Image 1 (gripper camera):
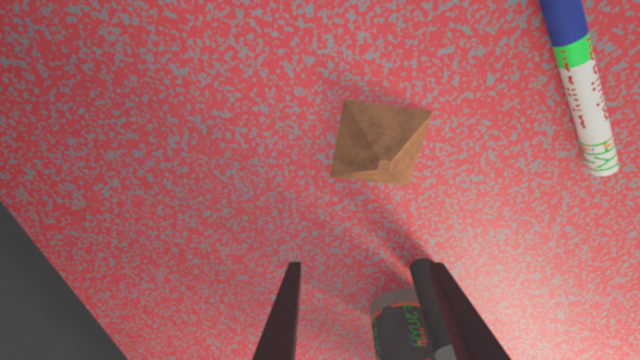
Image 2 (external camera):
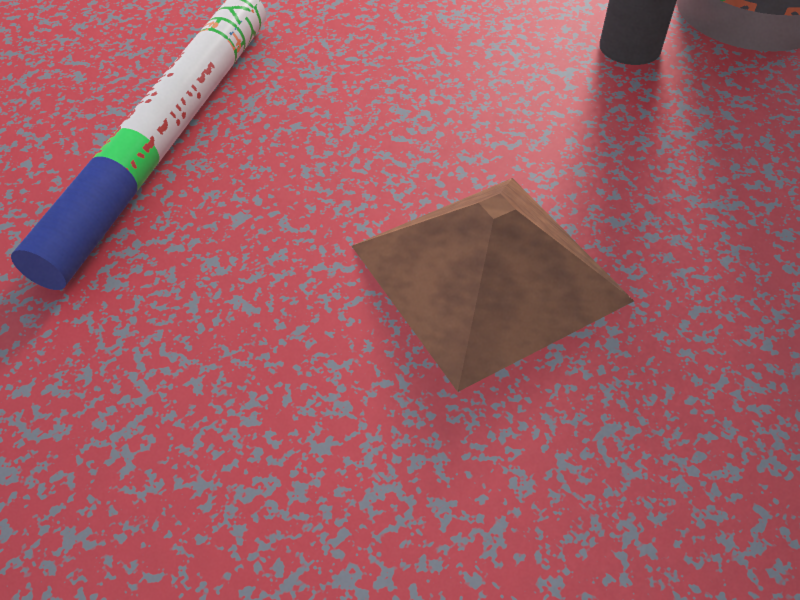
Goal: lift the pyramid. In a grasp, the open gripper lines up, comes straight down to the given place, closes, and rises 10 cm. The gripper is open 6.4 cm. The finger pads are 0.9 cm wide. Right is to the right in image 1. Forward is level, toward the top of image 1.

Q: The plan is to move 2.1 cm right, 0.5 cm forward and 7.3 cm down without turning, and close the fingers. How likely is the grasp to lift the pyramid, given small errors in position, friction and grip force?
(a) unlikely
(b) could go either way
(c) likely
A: a
